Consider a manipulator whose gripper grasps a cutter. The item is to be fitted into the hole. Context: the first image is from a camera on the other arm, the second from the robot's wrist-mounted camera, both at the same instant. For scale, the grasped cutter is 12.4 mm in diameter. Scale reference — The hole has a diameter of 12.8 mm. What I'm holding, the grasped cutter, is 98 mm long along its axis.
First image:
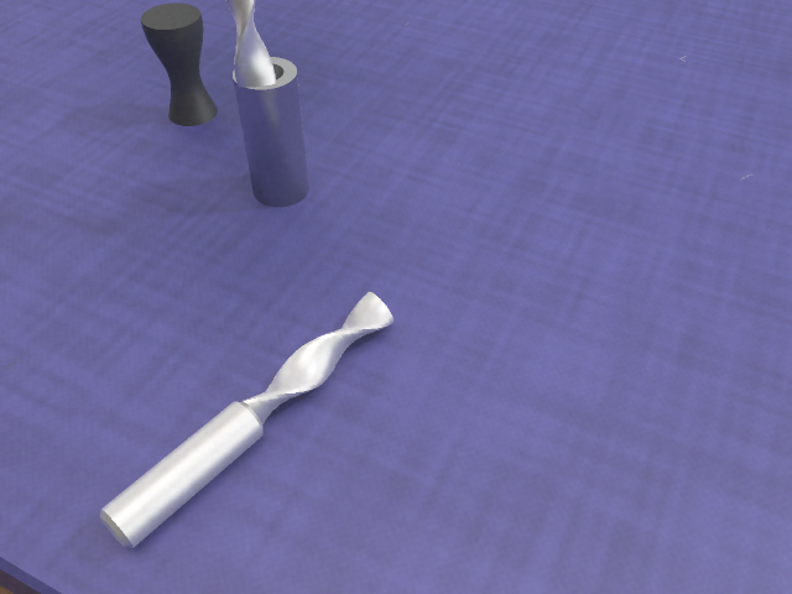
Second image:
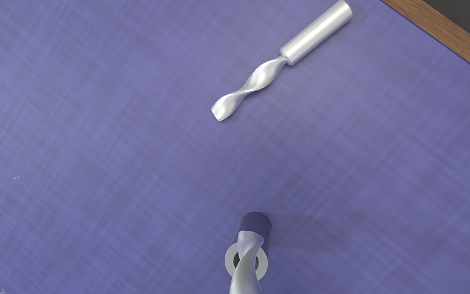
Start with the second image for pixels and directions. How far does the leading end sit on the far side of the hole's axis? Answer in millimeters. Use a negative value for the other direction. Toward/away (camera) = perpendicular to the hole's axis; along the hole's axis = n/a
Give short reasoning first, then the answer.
The second image: leading end at (251, 236), hole at (245, 262)
The first image: leading end at (257, 84), hole at (264, 72)
Let g be the gap along the axis, d the offset away from the second image's camera, and s the offset to the right in the second image
s ≈ -1.1 mm
In the second image it looks -11.6 mm out along the axis: 0.45 g + 0.89 d + 0.01 s = -11.6
In the first image it looks -3.3 mm out along the axis: 0.88 g + 0.47 d + 0.12 s = -3.3
Solving: g = 4.6 mm, d = -15.3 mm
So: -15.3

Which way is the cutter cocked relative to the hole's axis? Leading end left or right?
Left

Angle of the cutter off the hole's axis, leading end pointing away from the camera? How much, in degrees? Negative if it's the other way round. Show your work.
If it were straight, the cutter would be seen about 22° from end-on
It's seen about 38° from end-on
Its back end leans 38 - 22 = 16° farther from the camera, so its leading end points closer to the camera
So: -16
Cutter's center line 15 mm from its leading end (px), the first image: (247, 35)
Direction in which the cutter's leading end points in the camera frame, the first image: [0.10, 0.85, 0.51]
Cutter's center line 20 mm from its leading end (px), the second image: (248, 267)
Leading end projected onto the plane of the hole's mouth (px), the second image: (252, 232)
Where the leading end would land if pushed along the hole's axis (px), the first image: (259, 97)

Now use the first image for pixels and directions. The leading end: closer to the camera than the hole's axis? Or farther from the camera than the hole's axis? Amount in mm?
15.0 mm closer

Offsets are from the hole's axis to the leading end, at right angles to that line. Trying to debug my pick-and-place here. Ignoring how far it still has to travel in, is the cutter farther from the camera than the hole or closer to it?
Closer
